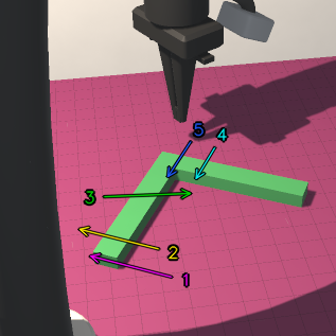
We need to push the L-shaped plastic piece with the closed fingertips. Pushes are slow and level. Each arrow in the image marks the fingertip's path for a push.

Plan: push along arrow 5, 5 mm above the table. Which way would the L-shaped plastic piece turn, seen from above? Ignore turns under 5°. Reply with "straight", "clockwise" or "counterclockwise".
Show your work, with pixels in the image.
The push goes from [190, 141] to [168, 176].
In the image, it goes mostly down.
The center of mass is at [187, 194].
The push's line passes left of the center of mass.
Pushing down, left of the center of mass, turns it counterclockwise.
Answer: counterclockwise
